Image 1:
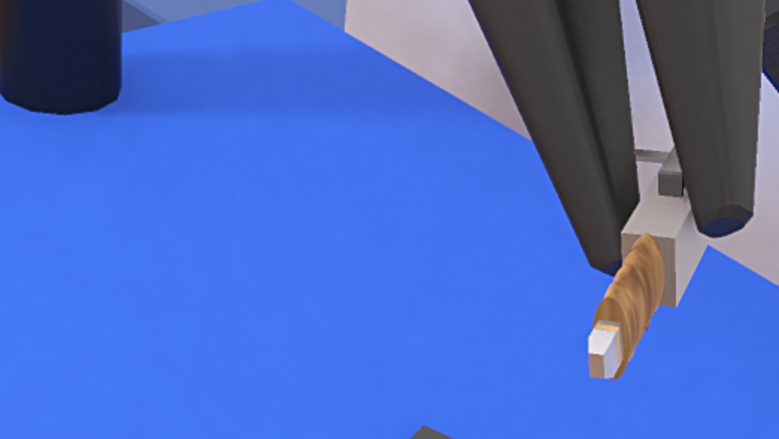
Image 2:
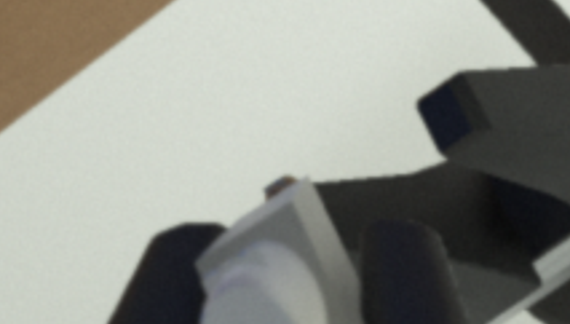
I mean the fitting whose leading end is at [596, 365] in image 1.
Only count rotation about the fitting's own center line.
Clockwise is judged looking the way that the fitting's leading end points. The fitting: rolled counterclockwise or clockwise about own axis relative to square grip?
counterclockwise
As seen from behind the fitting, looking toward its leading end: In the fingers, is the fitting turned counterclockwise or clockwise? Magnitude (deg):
counterclockwise, 29°
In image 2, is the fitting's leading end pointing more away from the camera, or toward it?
away
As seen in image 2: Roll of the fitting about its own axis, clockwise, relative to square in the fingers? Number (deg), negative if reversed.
-29
